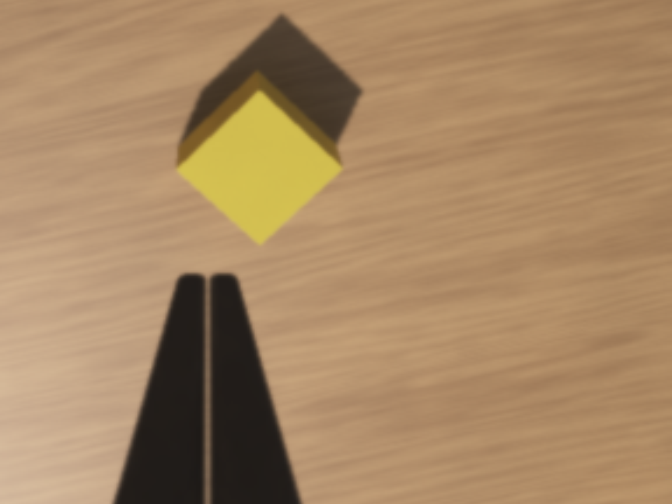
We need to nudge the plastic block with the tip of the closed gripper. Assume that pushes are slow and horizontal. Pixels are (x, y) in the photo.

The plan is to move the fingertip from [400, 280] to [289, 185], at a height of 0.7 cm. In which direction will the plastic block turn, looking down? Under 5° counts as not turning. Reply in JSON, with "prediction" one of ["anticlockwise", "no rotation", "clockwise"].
{"prediction": "no rotation"}
